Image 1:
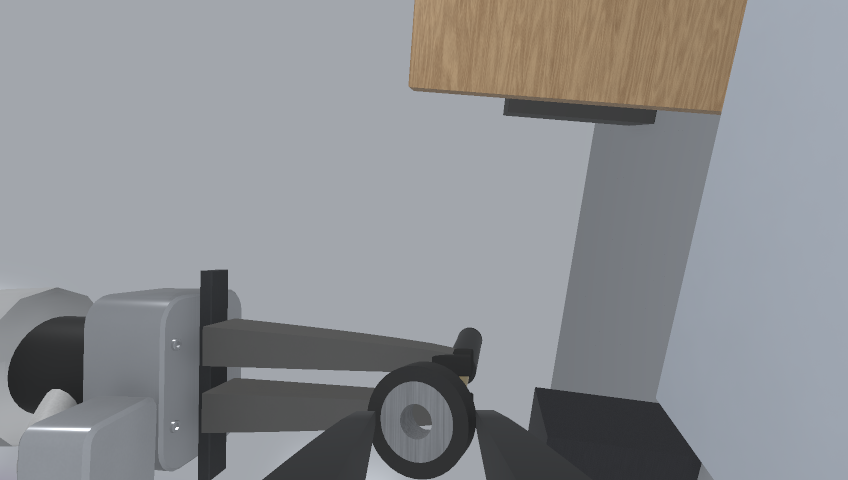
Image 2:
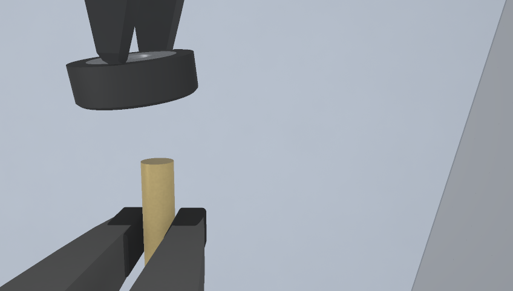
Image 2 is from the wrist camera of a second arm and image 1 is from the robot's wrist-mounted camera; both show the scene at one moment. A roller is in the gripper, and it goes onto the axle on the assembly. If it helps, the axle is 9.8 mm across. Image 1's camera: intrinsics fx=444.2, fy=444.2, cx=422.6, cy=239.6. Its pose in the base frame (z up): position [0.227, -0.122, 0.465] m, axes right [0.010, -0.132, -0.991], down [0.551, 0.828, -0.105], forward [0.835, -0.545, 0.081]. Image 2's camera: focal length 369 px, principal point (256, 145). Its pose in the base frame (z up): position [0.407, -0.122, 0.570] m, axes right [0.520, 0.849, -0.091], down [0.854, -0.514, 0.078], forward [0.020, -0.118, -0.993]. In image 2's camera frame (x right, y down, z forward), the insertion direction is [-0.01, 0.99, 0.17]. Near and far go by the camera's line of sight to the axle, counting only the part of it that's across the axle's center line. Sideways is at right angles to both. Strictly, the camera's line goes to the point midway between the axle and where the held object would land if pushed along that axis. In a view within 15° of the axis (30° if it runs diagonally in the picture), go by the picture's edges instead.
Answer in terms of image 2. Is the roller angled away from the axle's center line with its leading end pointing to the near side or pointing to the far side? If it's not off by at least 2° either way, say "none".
Far side
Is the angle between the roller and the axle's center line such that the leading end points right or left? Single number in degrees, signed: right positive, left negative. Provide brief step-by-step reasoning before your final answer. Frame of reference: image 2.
Leading end at (139, 95)
10 mm back along its center line: (132, 59)
If it were straight, that would be at (138, 58)
The difference has a component of 5.3 px left
At about 3.83 px/mm, that's 5.3 / 3.83 = 1.4 mm
Its back end leans asin(1.4 / 10) = 8° that way, so its leading end points right
=> 8
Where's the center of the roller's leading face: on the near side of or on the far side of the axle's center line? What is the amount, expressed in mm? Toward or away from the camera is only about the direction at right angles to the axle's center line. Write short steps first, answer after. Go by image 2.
Image 2: leading end at (139, 95), axle at (157, 161)
Image 1: leading end at (427, 413), axle at (449, 402)
Let g be the gap along the axis, d the offset away from image 2's camera, and s the offset to the right in image 2
s ≈ -4.3 mm
In image 2 it looks 18.6 mm out along the axis: 0.98 g + 0.21 d = 18.6
In image 1 it looks -5.7 mm across the axis (right is positive): 0.83 d + 0.55 s = -5.7
Solving: g = 19.8 mm, d = -4.0 mm
=> 4.0 mm to the near side
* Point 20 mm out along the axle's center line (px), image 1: (442, 423)
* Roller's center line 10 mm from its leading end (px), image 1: (416, 421)
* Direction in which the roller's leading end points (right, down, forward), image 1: [0.34, 0.12, 0.93]
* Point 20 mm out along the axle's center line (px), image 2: (155, 94)
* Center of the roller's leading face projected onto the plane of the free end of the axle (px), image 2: (142, 164)
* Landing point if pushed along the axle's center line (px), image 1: (435, 393)
